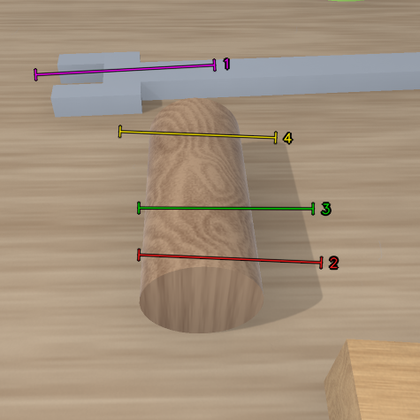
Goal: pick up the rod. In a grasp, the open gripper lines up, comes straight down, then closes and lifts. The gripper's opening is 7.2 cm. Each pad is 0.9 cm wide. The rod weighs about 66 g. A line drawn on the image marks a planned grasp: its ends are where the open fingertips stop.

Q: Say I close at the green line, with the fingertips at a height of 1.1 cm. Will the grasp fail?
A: No
